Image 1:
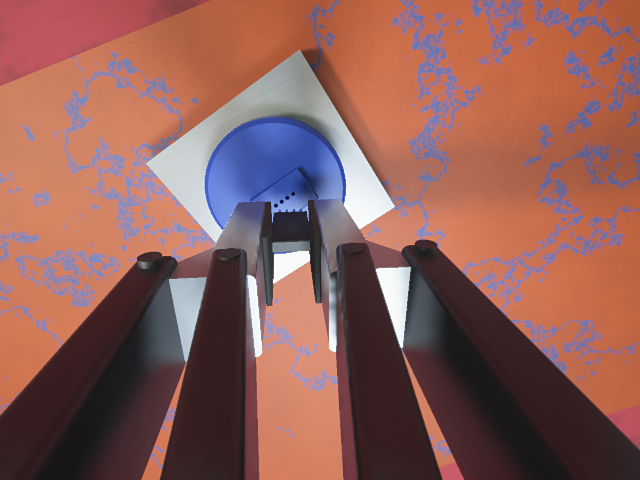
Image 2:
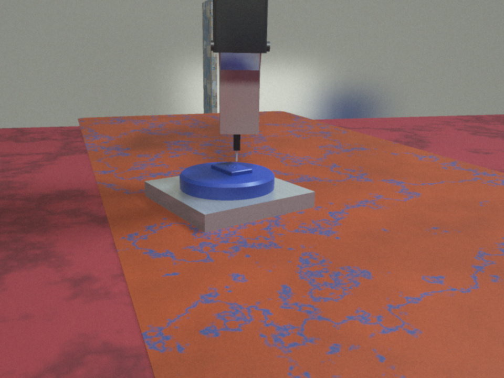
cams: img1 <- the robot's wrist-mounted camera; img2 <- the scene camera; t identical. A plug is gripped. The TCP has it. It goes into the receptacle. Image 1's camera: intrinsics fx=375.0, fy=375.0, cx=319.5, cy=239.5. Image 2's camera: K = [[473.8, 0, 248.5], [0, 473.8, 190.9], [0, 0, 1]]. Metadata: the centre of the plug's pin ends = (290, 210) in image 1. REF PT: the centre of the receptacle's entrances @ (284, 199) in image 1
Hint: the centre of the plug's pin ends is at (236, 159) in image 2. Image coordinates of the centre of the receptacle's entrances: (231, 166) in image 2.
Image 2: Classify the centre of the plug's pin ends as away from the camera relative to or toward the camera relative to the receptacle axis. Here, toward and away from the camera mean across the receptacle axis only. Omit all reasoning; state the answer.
Away

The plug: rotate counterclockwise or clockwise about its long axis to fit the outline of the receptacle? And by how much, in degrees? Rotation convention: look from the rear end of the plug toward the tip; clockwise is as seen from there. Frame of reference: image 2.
Counterclockwise, 33°
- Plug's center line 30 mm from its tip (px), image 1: (291, 246)
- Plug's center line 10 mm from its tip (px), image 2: (236, 141)
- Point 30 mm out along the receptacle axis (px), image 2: (231, 111)
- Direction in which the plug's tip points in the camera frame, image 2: [-0.02, 0.96, 0.29]
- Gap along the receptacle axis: 3.5 mm
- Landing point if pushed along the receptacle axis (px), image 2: (236, 165)
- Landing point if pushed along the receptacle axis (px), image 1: (290, 207)
